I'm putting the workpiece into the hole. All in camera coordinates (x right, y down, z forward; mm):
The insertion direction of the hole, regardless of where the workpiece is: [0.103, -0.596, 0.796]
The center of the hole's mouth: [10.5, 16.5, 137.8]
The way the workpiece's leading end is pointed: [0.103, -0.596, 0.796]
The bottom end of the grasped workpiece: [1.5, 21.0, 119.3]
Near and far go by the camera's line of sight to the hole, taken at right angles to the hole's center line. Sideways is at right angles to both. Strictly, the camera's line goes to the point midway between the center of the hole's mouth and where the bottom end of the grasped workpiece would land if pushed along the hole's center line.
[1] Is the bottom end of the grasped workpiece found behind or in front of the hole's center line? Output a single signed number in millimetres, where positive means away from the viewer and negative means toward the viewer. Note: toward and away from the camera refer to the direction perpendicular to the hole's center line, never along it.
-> -7
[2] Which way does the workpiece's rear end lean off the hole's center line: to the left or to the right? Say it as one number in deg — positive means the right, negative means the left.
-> 0.0
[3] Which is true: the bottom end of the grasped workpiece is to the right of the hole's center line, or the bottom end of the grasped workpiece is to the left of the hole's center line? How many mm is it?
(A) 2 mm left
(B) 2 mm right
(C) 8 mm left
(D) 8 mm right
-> C
